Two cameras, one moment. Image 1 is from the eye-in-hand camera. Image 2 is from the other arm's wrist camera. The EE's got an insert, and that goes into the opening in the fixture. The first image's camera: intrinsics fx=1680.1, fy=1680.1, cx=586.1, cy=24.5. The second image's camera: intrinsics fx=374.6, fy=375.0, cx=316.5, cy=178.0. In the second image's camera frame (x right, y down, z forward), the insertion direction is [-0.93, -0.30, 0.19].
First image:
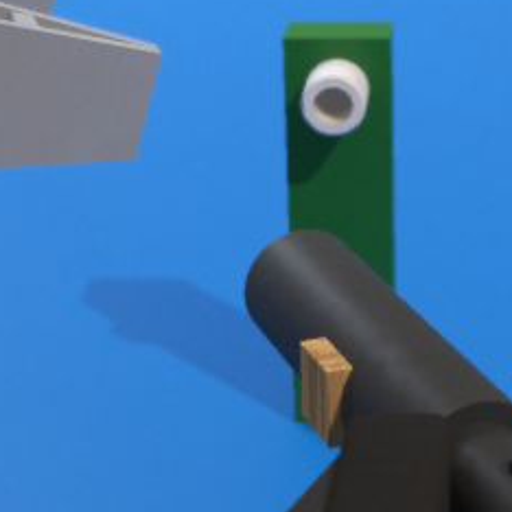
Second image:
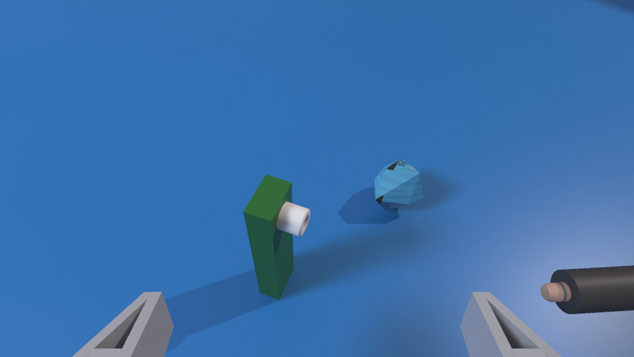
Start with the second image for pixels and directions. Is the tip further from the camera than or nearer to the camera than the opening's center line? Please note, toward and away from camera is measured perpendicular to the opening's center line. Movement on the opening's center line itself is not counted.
nearer
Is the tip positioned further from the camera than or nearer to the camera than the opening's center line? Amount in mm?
nearer, 4.2 mm
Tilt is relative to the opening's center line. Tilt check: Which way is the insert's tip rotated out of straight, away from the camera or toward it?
The tip is rotated 11° toward the camera.
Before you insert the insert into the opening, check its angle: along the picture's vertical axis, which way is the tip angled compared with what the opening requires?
Down
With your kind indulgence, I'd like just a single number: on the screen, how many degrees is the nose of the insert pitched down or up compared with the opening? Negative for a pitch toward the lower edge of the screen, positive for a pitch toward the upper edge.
-22°
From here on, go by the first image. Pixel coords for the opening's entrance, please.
(333, 106)
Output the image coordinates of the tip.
(284, 266)
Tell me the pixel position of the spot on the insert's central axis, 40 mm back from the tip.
(450, 444)
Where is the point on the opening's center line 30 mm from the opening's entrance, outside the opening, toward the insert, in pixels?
(312, 187)
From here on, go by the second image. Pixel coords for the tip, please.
(545, 292)
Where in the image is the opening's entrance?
(305, 223)
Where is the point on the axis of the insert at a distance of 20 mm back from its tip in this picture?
(621, 288)
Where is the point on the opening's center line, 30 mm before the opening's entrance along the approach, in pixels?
(404, 257)
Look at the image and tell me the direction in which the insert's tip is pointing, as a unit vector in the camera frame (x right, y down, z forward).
[-1.00, 0.05, -0.04]
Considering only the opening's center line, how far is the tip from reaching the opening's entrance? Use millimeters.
65.0 mm
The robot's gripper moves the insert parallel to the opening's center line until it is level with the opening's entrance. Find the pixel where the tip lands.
(306, 211)
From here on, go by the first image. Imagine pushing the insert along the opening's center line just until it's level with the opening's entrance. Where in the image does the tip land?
(336, 68)
